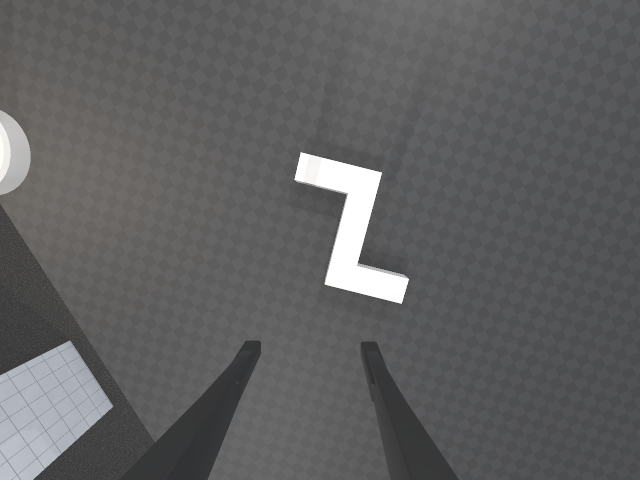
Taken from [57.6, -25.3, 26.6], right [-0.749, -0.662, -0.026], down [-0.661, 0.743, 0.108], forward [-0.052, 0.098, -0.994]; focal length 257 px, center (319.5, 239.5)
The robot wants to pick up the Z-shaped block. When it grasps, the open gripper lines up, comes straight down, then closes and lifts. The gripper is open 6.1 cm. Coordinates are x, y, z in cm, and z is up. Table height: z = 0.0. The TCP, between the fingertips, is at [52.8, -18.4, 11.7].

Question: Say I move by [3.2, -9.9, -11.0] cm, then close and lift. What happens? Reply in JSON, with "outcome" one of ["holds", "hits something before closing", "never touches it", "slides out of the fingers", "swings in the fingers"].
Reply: {"outcome": "holds"}

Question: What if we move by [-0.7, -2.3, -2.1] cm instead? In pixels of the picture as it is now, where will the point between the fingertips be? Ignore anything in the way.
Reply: [342, 315]

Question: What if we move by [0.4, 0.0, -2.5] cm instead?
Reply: [308, 326]
